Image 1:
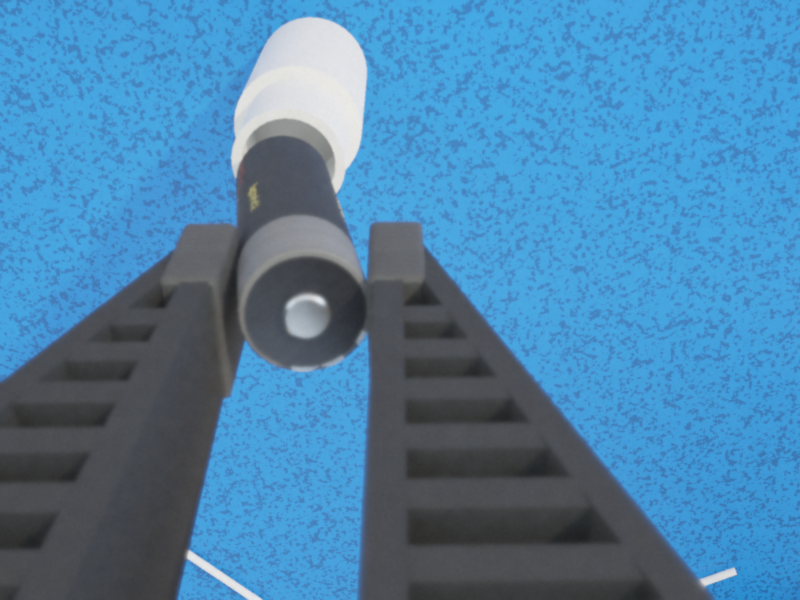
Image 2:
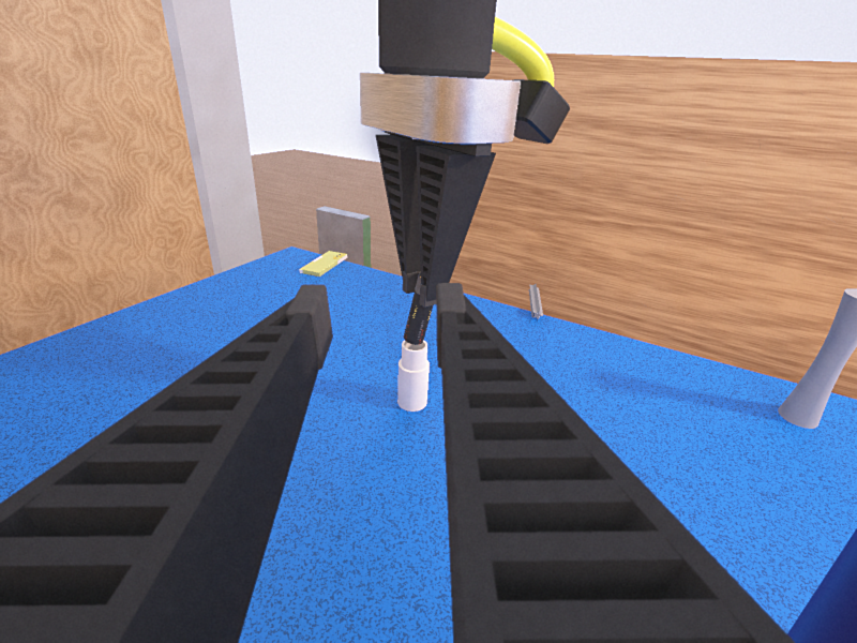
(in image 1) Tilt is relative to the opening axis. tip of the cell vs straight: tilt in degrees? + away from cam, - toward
+9°

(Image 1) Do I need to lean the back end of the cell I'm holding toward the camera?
No.

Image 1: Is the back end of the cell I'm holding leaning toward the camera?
Yes.

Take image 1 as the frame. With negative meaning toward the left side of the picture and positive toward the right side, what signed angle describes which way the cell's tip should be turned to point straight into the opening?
+7°

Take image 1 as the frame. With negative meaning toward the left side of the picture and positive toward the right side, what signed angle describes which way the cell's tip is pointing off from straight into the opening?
-7°

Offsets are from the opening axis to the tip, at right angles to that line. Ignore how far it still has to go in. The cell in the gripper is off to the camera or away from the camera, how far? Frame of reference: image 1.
Away from the camera, 1.1 mm.

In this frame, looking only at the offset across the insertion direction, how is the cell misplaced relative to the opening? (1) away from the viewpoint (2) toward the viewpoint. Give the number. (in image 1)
1

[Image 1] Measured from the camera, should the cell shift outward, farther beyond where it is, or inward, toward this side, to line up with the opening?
Inward
